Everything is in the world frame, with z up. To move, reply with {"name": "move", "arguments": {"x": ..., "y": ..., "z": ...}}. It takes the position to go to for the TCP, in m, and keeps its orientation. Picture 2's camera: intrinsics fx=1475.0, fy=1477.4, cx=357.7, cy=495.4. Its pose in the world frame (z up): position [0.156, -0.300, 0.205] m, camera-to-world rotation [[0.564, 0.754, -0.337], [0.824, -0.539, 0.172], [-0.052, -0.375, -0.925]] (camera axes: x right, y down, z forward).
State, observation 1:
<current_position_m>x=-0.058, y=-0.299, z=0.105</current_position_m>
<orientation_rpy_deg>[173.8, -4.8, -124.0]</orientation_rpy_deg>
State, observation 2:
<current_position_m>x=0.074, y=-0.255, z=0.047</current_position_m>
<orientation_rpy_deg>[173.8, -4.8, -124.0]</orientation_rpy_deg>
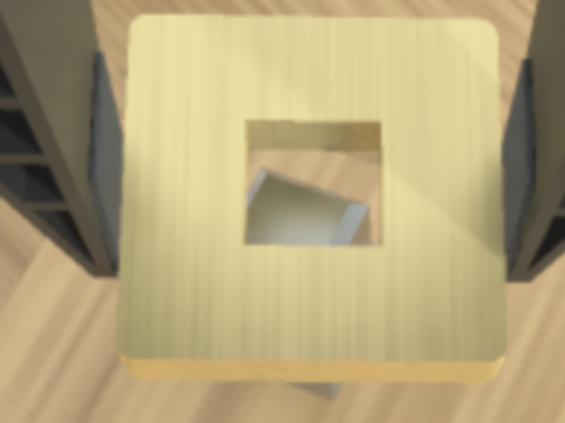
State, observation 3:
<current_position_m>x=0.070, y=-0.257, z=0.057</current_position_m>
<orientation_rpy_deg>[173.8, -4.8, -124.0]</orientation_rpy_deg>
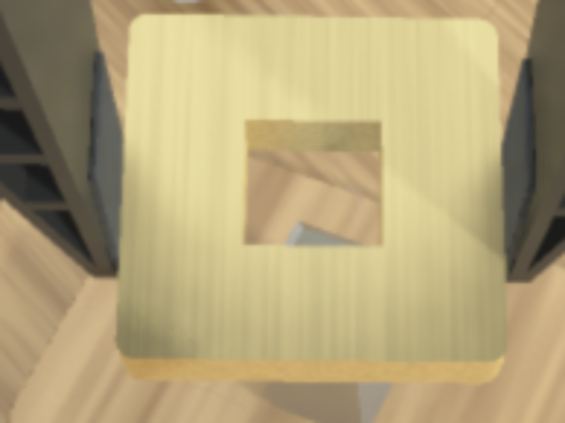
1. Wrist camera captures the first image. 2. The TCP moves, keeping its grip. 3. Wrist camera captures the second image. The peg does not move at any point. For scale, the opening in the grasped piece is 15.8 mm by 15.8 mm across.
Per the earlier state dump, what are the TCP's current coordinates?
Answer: x=0.070, y=-0.257, z=0.057
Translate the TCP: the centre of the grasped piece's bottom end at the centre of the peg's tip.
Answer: {"name": "move", "arguments": {"x": 0.070, "y": -0.257, "z": 0.042}}
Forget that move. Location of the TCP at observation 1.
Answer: x=-0.058, y=-0.299, z=0.105
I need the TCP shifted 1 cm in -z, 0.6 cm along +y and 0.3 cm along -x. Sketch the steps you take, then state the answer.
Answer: Now at x=0.070, y=-0.257, z=0.057
Move by x=-0.003, y=0.006, z=-0.010
x: 0.070 - 0.003 = 0.067
y: -0.257 + 0.006 = -0.251
z: 0.057 - 0.010 = 0.047
Answer: {"name": "move", "arguments": {"x": 0.067, "y": -0.251, "z": 0.047}}
